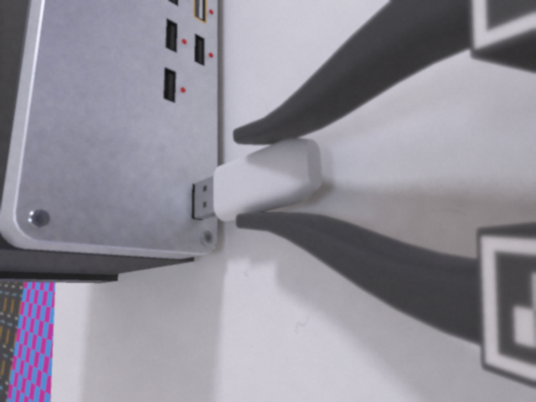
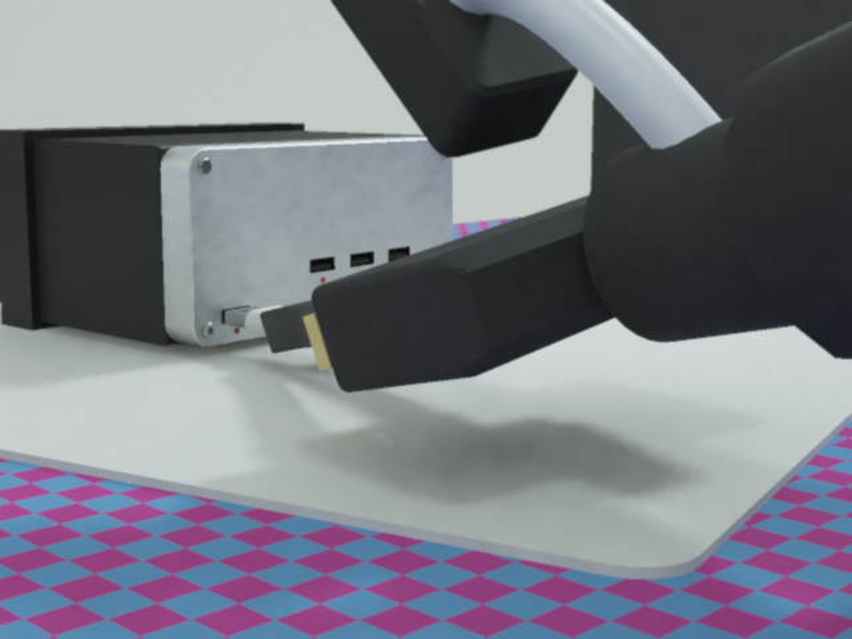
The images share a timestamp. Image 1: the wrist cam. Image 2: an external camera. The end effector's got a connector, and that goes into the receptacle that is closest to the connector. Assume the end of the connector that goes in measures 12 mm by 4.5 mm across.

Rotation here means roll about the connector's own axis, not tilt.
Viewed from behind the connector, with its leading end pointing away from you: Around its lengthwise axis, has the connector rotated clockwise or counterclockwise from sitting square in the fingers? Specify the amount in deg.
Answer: clockwise, 11°
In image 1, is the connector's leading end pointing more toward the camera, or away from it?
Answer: away
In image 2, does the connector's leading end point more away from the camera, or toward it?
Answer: away
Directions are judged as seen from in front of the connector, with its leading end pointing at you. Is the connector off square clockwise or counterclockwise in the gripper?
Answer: counterclockwise
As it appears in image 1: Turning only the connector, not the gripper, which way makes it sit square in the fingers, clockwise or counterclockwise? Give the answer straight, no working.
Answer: counterclockwise
